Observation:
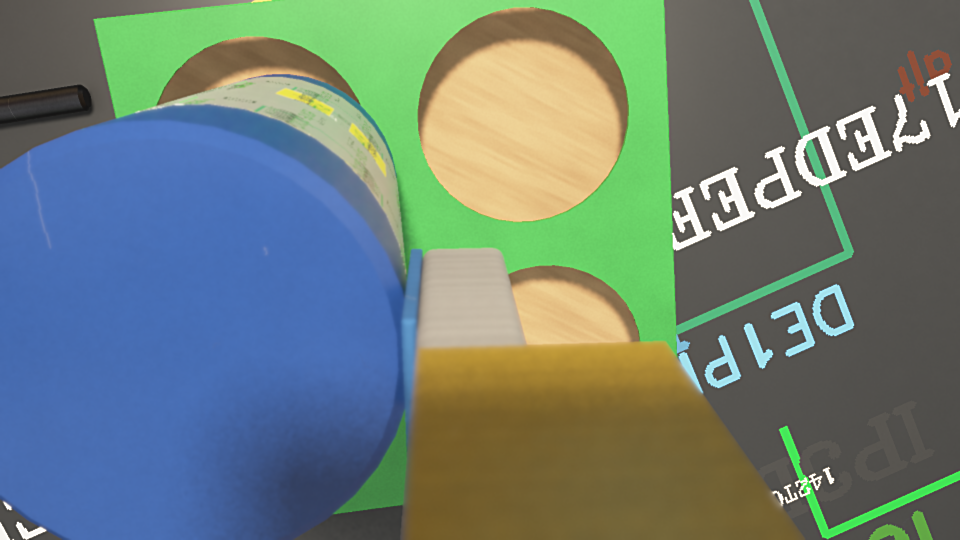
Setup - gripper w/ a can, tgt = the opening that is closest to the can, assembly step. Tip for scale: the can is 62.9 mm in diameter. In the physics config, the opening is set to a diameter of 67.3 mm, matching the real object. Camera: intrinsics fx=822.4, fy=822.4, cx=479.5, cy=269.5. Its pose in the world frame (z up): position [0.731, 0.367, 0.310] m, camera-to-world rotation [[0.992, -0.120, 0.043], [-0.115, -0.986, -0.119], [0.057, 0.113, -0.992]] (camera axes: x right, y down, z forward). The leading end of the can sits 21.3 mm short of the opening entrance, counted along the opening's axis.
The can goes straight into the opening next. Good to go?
Not yet. Tilt the can's tail end 2 degrees left, pivoting on its leading end. Shift the can 1.0 cm left and 0.8 cm up in the image. Then slide it straight in.

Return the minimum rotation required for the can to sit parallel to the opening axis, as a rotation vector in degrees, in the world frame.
[0, -2, 0]

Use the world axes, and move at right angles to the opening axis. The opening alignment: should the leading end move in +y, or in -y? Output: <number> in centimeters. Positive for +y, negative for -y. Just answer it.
+0.9

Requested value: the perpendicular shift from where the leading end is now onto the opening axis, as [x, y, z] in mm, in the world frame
[-9.6, 8.6, 1.5]

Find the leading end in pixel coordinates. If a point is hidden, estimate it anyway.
(288, 184)

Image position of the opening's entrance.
(262, 148)

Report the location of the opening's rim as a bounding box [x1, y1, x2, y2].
[151, 36, 371, 252]

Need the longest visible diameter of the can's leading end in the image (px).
209

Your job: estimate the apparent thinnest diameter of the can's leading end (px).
197

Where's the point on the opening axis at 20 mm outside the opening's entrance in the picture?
(250, 158)

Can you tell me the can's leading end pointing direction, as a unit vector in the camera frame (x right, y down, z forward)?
[-0.11, -0.27, 0.96]

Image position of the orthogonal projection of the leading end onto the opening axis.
(249, 158)

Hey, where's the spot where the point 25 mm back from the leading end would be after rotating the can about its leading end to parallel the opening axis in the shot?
(273, 202)

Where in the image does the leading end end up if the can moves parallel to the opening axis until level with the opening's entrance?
(298, 172)
